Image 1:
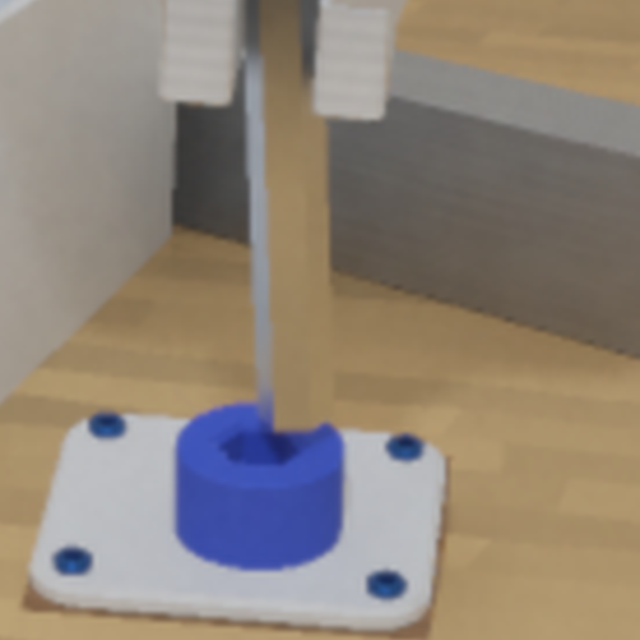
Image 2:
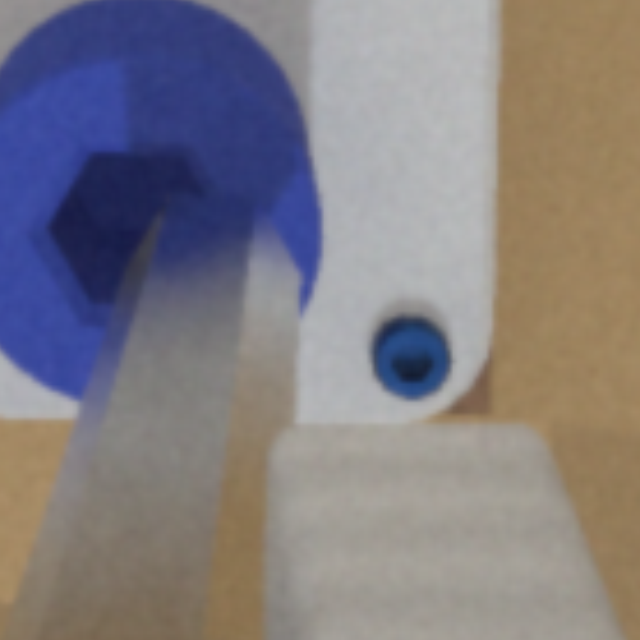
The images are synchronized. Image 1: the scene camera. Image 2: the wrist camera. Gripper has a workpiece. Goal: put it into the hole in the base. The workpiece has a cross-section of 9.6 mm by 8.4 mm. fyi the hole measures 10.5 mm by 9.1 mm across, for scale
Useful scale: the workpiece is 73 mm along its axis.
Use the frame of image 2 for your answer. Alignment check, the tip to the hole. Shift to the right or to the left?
left

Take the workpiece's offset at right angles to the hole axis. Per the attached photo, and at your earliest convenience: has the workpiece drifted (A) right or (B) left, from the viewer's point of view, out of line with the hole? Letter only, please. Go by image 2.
A

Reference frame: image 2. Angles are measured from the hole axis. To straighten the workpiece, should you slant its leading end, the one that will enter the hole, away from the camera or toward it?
toward

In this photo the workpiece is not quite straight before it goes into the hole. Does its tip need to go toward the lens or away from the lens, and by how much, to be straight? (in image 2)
Toward the lens, 7°

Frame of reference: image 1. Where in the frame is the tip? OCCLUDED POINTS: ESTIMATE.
(296, 421)

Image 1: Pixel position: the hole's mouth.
(260, 442)

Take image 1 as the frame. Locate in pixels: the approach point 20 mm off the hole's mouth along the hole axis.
(265, 304)

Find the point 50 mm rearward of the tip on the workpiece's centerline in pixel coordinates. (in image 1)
(283, 43)

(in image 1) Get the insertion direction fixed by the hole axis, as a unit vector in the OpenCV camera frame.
[-0.02, 0.85, 0.52]

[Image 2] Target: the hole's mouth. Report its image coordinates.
(135, 235)

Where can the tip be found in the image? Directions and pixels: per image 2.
(214, 268)

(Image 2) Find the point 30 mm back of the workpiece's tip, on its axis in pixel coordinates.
(171, 494)

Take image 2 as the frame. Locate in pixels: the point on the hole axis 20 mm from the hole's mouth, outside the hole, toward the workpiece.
(125, 408)

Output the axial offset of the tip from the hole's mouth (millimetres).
4 mm

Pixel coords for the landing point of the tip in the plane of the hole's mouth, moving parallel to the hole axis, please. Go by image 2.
(212, 240)

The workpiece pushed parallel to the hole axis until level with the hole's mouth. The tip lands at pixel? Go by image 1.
(295, 446)
